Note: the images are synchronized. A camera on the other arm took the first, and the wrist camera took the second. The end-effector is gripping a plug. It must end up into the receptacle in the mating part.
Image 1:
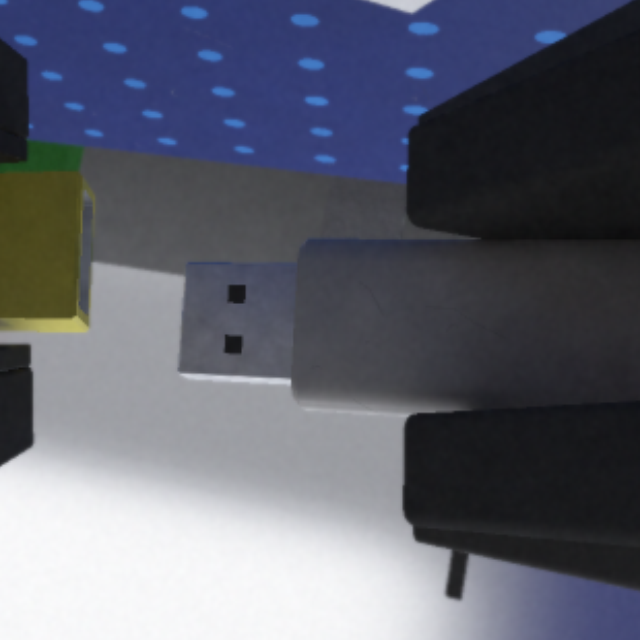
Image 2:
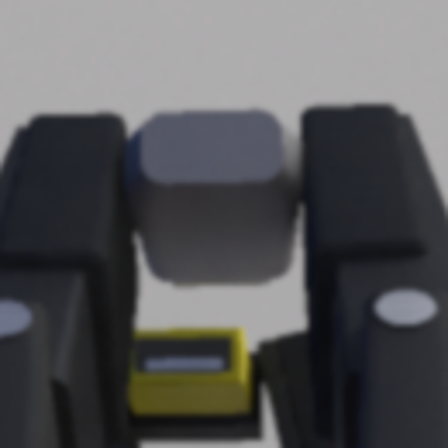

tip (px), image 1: [186, 320]
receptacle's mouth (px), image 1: [86, 253]
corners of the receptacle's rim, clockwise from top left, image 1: [84, 188], [93, 202], [88, 317], [78, 307]
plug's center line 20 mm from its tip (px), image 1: [383, 327]
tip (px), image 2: [221, 269]
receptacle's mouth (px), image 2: [183, 355]
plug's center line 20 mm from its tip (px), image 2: [218, 226]
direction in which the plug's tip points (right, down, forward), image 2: [-0.02, 0.50, 0.87]
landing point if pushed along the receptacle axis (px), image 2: [226, 297]
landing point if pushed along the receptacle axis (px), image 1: [97, 320]
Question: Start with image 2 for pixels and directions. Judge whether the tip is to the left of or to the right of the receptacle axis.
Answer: right
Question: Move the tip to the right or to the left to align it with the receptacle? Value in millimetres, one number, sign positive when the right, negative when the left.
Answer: -7.1
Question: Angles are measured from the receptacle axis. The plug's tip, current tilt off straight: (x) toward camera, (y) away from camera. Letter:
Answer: y
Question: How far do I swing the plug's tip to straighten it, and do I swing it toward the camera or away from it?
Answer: 9°, toward the camera
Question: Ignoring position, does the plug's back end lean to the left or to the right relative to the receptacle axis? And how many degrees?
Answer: 1° right
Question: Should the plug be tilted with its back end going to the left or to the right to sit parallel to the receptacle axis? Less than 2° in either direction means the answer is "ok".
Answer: ok
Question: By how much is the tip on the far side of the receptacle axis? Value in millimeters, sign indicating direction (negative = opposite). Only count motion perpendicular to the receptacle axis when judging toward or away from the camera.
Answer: +6.5
